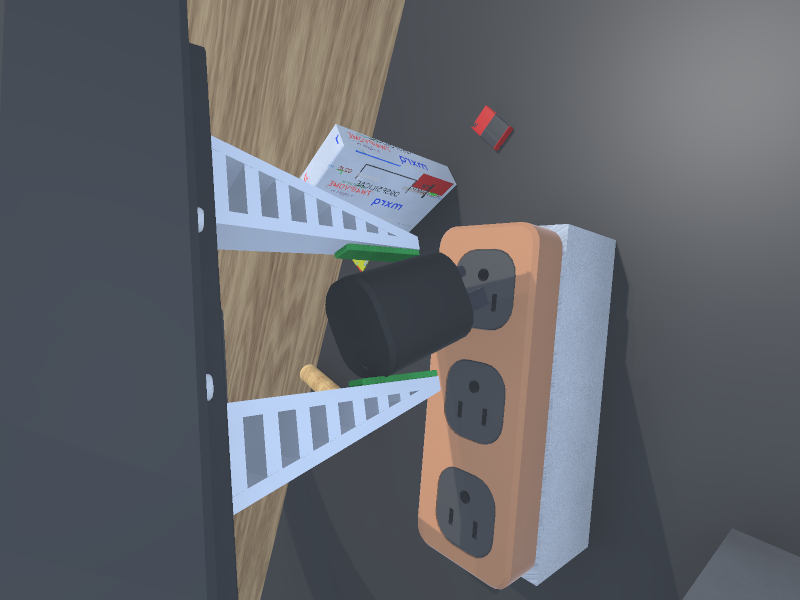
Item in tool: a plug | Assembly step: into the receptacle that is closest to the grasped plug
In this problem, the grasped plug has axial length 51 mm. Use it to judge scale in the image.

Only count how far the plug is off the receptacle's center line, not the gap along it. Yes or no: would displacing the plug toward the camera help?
No
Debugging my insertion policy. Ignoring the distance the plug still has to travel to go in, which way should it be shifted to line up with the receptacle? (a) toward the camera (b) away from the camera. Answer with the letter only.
b
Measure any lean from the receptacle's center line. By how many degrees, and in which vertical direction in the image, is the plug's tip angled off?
18° up
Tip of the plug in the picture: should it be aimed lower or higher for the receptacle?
lower
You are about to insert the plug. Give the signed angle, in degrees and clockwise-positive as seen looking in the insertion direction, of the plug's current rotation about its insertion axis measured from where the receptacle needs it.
-17°
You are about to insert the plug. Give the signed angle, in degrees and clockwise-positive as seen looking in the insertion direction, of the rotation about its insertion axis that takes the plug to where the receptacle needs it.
+17°
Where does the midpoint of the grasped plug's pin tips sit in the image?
x=467, y=286
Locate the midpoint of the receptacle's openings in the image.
x=482, y=289
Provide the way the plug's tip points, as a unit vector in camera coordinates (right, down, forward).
[0.71, -0.27, 0.65]
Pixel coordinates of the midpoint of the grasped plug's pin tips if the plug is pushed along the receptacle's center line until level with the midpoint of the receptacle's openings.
x=501, y=289
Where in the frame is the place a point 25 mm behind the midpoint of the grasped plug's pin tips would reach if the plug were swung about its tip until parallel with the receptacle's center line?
x=418, y=281
